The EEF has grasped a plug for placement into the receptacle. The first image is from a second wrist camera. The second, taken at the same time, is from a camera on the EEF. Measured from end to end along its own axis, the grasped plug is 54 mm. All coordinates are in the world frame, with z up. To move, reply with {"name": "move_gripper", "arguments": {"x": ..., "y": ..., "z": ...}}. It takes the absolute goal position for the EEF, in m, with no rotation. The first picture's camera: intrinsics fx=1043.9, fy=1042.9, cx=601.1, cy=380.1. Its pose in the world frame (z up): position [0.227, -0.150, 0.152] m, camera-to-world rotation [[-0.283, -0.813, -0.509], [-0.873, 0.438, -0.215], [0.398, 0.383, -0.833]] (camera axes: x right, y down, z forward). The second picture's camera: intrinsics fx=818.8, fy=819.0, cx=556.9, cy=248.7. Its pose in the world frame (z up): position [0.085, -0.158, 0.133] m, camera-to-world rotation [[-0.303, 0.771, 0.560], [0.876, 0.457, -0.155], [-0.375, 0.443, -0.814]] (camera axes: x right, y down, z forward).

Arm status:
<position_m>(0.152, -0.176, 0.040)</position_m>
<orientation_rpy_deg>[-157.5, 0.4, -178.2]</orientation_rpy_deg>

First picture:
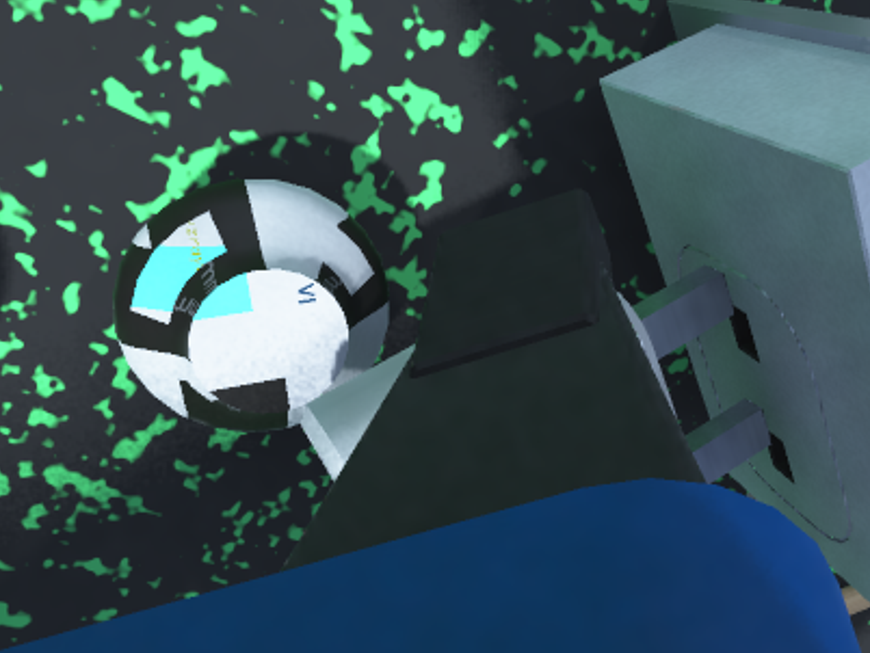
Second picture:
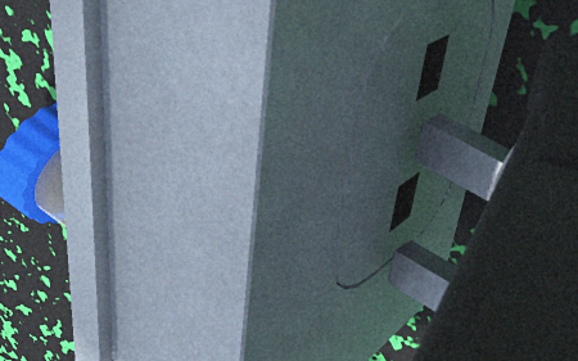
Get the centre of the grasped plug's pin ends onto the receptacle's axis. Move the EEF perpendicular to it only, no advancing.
{"name": "move_gripper", "arguments": {"x": 0.143, "y": -0.176, "z": 0.038}}
